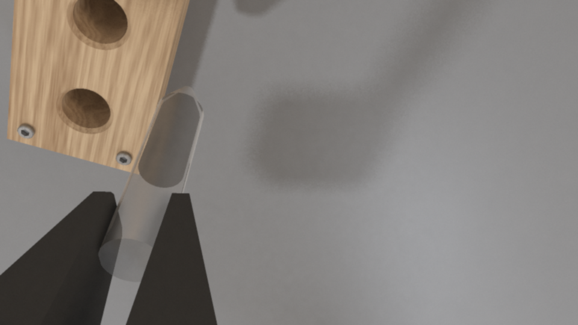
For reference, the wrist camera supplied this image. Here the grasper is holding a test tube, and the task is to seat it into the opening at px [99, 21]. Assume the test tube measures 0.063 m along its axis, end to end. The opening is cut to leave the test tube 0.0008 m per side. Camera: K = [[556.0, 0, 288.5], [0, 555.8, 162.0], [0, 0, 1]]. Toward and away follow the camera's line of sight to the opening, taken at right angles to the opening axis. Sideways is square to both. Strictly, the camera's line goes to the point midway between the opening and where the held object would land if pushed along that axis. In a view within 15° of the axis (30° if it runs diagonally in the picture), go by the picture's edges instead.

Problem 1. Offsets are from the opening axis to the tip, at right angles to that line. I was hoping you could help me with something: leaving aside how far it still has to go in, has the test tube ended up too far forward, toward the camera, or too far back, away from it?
back

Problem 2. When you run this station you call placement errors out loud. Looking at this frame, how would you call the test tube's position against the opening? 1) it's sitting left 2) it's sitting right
2

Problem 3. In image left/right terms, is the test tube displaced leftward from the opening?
No

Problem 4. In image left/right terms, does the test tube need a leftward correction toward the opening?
Yes
